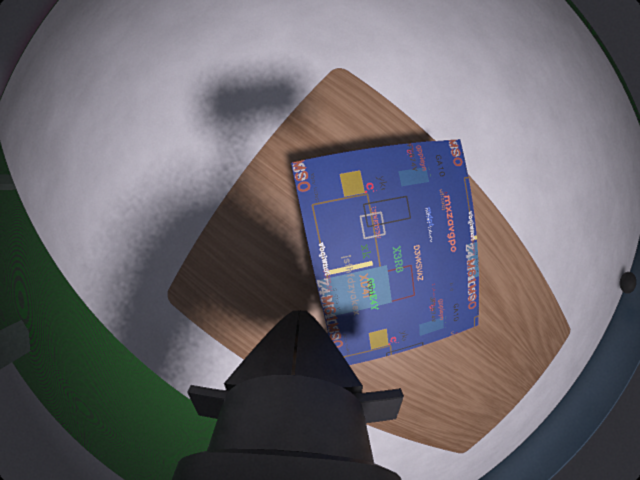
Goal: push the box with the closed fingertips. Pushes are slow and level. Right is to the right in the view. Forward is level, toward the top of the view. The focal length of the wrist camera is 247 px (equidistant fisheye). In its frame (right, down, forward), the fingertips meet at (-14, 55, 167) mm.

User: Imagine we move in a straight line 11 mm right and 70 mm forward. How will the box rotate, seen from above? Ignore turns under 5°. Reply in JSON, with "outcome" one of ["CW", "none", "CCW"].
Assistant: {"outcome": "CW"}
